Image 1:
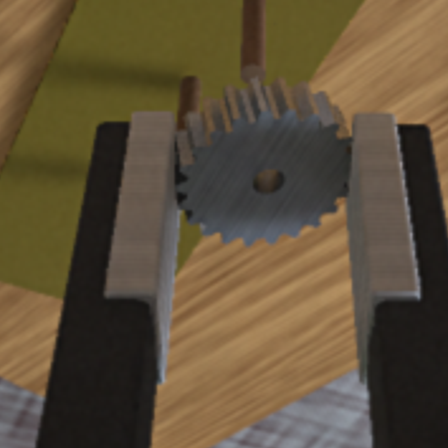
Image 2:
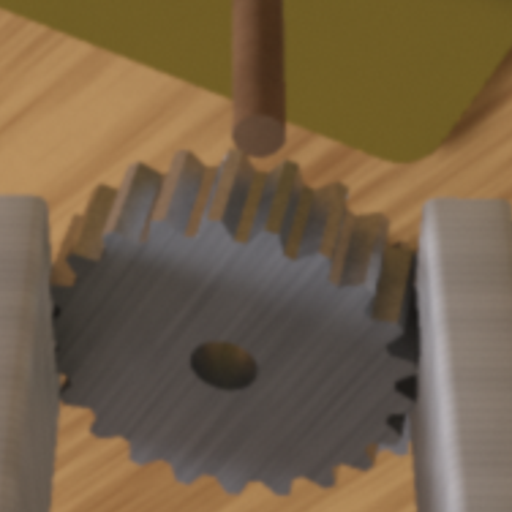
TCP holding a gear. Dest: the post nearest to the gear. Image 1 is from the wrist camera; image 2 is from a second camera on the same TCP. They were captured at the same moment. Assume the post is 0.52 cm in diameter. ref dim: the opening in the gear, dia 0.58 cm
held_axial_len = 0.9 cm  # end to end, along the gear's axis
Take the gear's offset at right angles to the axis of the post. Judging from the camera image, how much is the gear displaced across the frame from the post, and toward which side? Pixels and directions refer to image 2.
1.3 mm toward the left
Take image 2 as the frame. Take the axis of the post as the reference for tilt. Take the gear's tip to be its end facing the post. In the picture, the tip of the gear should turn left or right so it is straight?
left
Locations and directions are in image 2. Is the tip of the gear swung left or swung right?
It's swung right.
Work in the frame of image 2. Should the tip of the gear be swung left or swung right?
It should be swung left.
